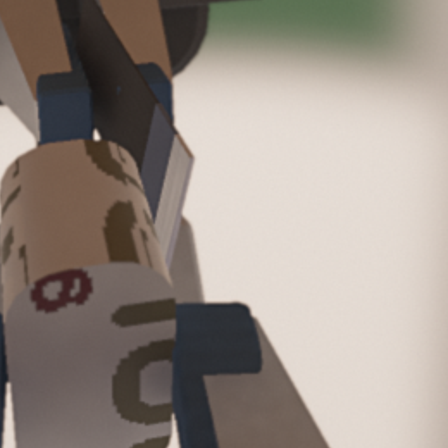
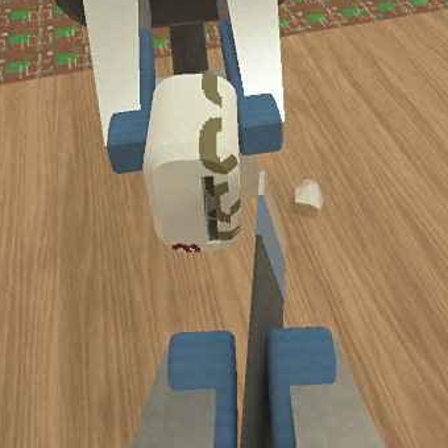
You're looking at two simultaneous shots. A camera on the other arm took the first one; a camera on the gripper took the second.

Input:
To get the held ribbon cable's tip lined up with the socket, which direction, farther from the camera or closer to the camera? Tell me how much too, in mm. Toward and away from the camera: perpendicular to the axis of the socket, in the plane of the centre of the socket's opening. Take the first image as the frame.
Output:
3.8 mm closer

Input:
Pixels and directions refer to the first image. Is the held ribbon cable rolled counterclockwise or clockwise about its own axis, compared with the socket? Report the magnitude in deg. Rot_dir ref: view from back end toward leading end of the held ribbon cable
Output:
12° counterclockwise

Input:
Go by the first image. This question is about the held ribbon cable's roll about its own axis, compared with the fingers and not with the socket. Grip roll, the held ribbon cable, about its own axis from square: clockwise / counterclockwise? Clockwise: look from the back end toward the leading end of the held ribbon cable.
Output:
counterclockwise

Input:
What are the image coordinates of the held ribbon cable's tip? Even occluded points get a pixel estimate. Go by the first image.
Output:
(178, 219)

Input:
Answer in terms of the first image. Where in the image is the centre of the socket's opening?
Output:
(91, 223)

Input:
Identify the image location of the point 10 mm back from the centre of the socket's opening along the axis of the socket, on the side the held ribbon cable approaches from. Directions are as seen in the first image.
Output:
(78, 157)

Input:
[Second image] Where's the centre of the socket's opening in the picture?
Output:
(210, 211)

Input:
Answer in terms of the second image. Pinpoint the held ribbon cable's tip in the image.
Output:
(273, 206)

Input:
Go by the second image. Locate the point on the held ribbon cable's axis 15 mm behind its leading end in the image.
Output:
(268, 307)

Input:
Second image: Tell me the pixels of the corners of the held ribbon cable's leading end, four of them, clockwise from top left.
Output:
(259, 171), (264, 171), (286, 238), (281, 238)

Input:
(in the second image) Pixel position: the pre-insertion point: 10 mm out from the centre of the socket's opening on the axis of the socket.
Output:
(208, 276)

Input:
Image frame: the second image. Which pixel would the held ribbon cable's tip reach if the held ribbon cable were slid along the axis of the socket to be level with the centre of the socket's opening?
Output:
(273, 202)

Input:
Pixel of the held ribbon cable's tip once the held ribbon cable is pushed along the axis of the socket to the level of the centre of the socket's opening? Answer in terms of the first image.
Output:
(179, 224)
